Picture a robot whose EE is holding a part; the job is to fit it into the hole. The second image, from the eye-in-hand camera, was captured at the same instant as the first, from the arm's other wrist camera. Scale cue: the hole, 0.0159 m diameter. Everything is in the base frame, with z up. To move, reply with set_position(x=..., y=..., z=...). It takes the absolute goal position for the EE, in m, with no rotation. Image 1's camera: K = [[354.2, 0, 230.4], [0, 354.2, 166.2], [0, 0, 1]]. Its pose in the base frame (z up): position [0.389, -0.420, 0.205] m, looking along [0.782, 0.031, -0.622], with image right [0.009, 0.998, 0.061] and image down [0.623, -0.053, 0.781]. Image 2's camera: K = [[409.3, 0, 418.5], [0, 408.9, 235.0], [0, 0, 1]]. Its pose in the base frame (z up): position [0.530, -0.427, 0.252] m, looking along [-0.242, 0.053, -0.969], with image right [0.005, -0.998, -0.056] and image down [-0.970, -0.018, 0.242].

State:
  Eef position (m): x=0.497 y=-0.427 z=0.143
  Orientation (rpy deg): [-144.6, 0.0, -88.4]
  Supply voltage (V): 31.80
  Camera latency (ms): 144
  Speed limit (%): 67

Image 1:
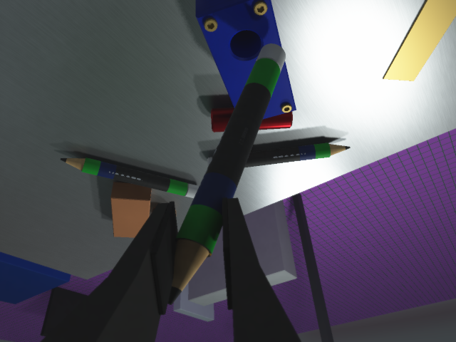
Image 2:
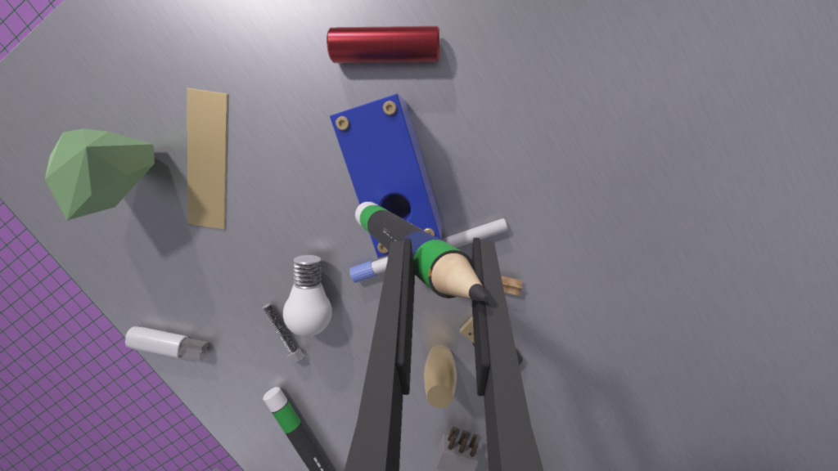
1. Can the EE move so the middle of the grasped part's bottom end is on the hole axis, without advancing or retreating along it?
set_position(x=0.498, y=-0.440, z=0.143)
